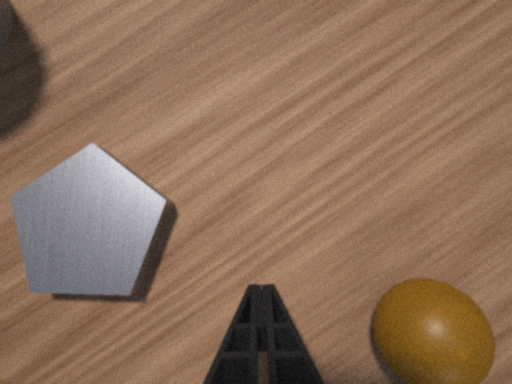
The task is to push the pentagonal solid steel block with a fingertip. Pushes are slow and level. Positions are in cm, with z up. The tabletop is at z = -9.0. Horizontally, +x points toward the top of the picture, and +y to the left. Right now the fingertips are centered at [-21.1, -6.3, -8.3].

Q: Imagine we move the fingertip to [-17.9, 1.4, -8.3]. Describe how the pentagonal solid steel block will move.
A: It slides along with almost no turn.
